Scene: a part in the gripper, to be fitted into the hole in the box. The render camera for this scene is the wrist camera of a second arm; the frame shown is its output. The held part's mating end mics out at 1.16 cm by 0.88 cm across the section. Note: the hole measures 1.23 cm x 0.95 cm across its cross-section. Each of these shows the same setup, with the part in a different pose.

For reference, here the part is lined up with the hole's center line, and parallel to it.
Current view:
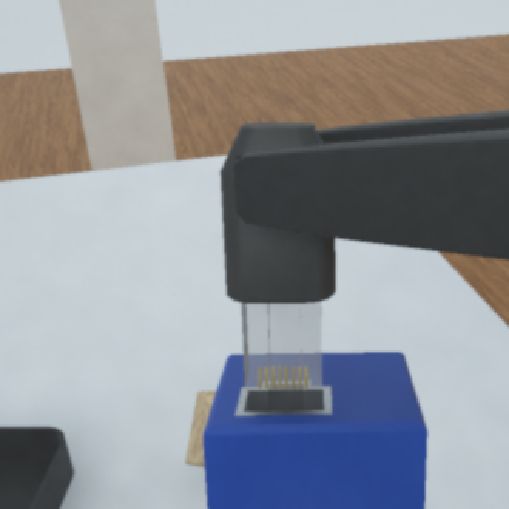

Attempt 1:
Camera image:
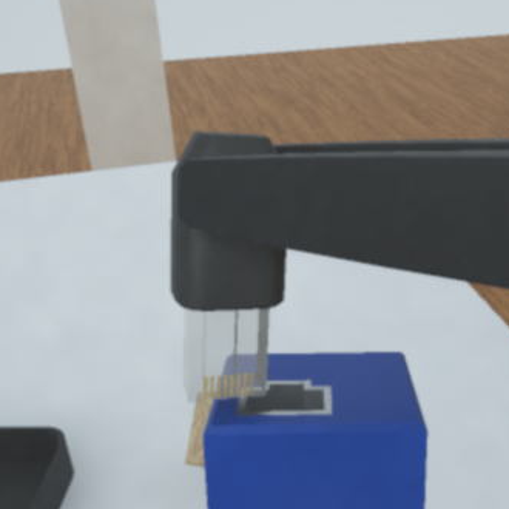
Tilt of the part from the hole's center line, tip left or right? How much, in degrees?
Left, 4°
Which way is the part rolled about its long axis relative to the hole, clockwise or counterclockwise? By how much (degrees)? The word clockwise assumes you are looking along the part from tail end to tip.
Counterclockwise, 18°
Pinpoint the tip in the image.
(224, 391)
